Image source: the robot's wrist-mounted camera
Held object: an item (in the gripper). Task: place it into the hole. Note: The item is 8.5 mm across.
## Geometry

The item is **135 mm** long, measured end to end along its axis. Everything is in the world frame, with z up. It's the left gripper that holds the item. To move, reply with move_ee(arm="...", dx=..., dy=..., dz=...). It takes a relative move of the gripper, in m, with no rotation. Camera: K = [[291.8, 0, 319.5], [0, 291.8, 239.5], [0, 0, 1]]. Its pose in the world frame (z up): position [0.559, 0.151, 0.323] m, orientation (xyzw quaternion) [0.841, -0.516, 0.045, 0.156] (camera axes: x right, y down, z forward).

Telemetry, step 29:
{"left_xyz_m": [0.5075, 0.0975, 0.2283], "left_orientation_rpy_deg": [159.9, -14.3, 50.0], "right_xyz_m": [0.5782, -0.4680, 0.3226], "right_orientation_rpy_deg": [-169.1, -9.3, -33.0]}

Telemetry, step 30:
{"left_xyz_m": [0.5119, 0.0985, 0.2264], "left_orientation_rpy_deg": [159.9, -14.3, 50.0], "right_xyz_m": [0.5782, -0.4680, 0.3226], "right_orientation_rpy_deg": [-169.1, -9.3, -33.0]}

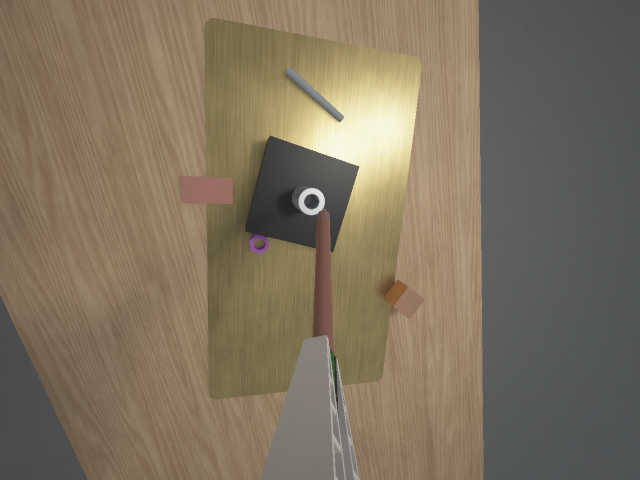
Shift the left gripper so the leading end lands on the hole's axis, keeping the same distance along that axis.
move_ee(arm="left", dx=0.0012, dy=-0.0001, dz=0.0000)
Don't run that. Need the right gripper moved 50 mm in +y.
move_ee(arm="right", dx=0.0000, dy=0.0500, dz=0.0000)
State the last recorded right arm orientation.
[-169.1, -9.3, -33.0]
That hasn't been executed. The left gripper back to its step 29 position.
move_ee(arm="left", dx=-0.0044, dy=-0.0010, dz=0.0019)
